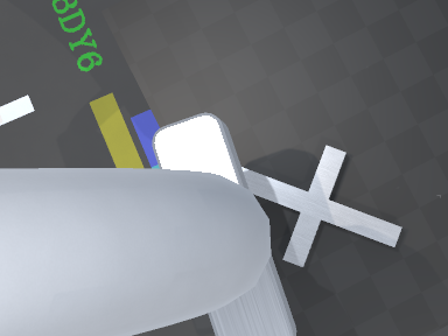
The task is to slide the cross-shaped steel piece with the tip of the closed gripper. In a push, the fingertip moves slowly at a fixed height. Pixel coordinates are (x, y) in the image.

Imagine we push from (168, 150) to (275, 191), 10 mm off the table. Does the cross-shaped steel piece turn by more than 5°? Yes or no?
No

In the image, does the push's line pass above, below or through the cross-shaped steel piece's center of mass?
Through it

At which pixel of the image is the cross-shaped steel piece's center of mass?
(314, 206)
